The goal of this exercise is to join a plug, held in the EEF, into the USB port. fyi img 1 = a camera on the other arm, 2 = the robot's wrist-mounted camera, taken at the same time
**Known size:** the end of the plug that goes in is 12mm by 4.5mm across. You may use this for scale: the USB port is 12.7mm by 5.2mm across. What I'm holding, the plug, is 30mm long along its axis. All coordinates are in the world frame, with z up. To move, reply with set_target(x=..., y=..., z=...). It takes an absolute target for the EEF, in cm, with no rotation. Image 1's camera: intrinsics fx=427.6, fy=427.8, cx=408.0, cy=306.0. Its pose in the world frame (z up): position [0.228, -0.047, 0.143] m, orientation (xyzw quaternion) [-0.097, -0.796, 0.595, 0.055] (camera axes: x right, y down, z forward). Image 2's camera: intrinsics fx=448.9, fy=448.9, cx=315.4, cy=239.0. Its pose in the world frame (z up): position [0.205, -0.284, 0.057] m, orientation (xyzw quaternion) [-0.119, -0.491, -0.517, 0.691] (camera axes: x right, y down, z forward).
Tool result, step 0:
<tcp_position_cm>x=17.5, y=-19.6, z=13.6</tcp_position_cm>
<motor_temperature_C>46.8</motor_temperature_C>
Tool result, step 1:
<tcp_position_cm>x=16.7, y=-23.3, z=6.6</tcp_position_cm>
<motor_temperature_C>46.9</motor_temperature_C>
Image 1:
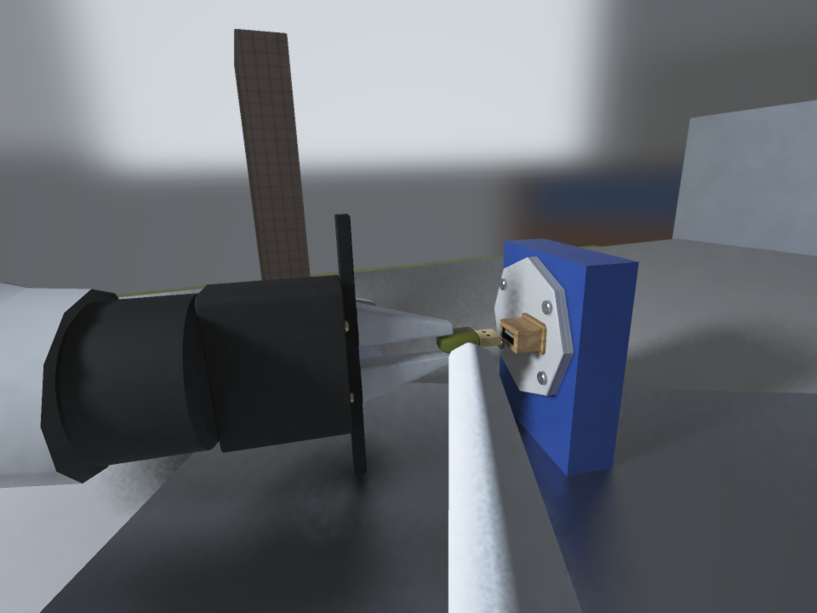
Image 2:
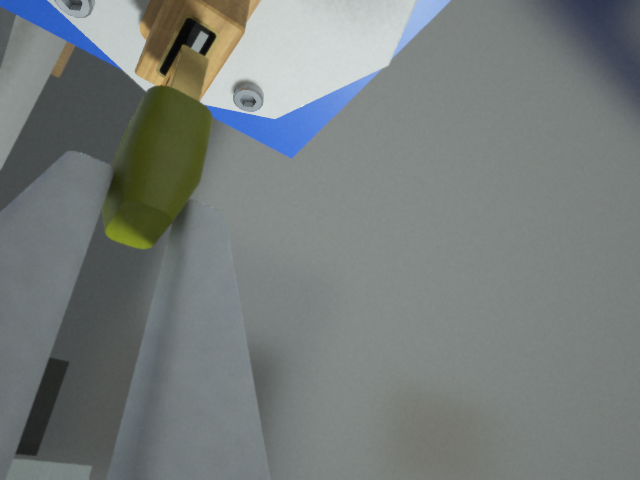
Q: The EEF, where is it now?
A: x=16.7, y=-23.3, z=6.6
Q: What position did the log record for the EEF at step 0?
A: x=17.5, y=-19.6, z=13.6
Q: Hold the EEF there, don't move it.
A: set_target(x=16.7, y=-23.3, z=6.6)
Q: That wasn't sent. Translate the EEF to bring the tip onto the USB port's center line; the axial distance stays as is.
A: set_target(x=16.7, y=-23.3, z=6.6)
